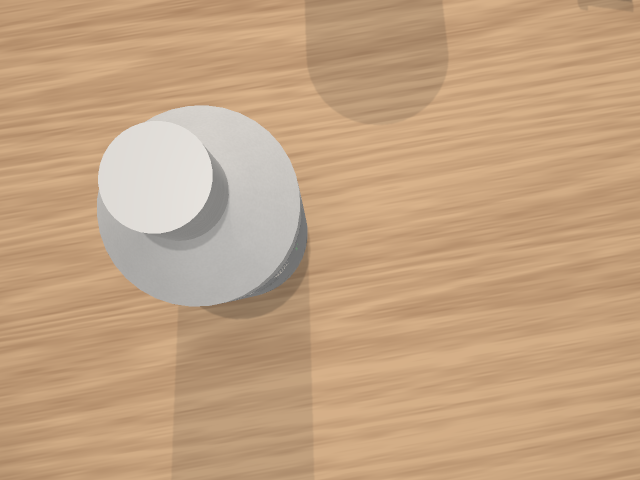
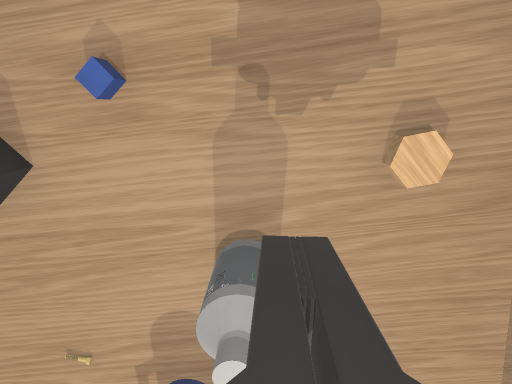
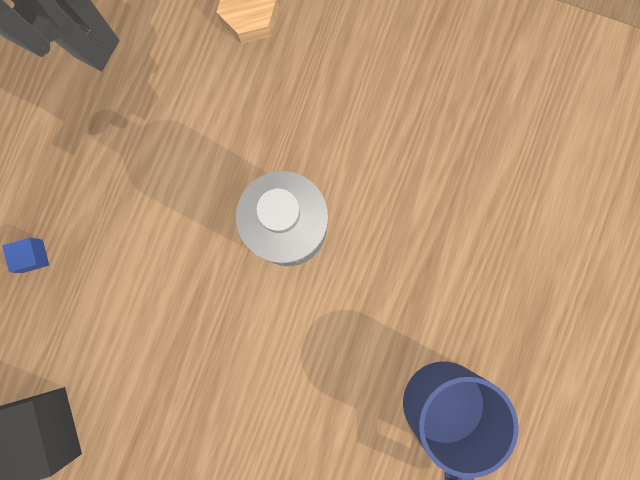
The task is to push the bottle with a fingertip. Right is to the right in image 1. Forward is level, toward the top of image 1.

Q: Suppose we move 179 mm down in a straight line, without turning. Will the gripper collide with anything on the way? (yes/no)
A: no
